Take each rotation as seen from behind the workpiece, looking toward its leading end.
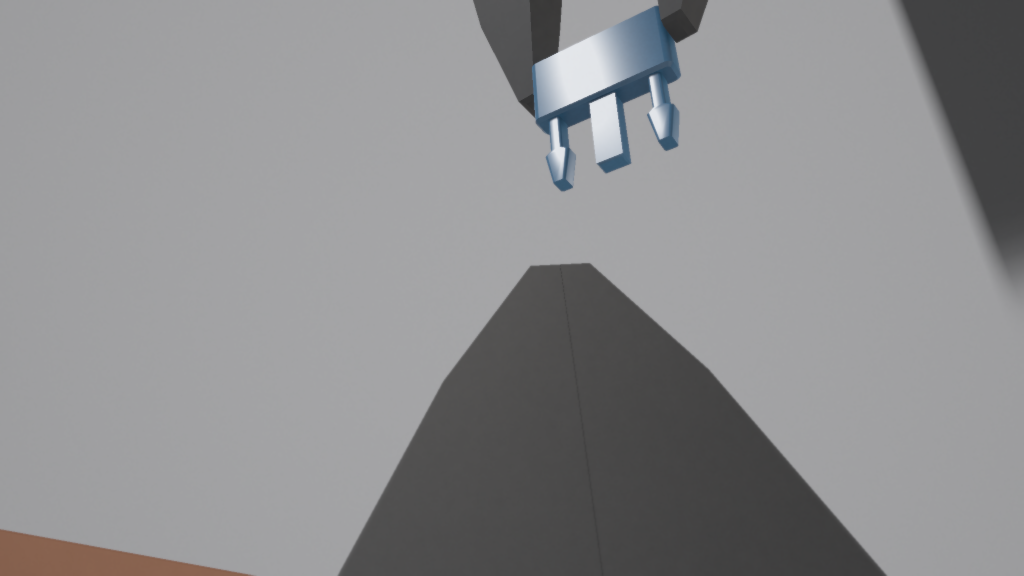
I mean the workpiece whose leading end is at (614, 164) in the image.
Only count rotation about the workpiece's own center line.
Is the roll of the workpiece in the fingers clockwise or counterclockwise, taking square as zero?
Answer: Counterclockwise
